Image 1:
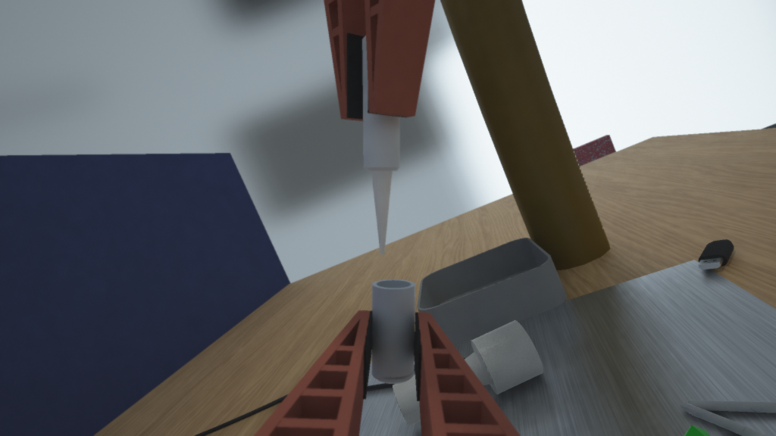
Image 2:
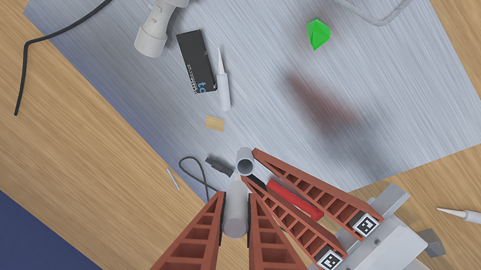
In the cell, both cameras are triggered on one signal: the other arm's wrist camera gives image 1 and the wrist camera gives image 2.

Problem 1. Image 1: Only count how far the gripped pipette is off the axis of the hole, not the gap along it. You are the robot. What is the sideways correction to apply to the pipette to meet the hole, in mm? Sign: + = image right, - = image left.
+3.9 mm
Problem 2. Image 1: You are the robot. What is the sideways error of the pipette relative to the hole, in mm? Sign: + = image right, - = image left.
-3.9 mm
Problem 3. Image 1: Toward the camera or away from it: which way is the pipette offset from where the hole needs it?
Away
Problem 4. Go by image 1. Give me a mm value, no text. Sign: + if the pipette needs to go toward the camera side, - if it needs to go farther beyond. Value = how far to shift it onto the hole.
2.7
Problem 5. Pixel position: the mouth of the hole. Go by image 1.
[393, 284]
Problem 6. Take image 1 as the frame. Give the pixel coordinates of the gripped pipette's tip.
[382, 254]
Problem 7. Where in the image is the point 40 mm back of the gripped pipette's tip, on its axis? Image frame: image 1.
[381, 132]
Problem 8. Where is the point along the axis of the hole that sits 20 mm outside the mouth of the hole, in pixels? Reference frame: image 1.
[394, 223]
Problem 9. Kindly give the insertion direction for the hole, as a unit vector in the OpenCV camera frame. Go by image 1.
[-0.01, 1.00, 0.09]
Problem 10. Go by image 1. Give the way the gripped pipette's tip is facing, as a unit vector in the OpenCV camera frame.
[0.00, 1.00, 0.09]
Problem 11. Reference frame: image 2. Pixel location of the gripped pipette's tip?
[238, 172]
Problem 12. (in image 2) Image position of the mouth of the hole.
[245, 166]
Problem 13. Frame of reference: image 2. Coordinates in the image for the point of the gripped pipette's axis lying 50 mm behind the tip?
[236, 207]
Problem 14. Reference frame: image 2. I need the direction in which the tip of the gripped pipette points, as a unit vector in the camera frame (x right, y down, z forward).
[0.00, -0.22, 0.98]
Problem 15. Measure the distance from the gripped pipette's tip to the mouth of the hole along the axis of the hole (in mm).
9.5 mm
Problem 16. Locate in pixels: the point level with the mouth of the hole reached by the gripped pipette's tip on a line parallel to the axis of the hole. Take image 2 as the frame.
[238, 168]
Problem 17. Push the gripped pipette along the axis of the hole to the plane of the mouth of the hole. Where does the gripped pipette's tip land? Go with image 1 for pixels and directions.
[382, 282]
